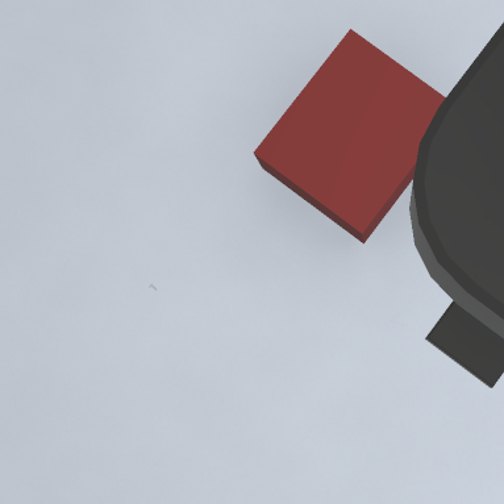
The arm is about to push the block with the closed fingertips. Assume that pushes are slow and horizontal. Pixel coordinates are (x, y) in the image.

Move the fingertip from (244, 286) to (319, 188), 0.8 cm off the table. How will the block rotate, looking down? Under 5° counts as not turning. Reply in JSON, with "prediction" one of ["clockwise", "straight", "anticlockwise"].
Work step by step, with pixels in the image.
In the image, it goes mostly up.
The center of mass is at (357, 138).
The push's line passes through the center of mass.
Pushing up, through the center of mass, slides it with almost no turn.
Answer: {"prediction": "straight"}
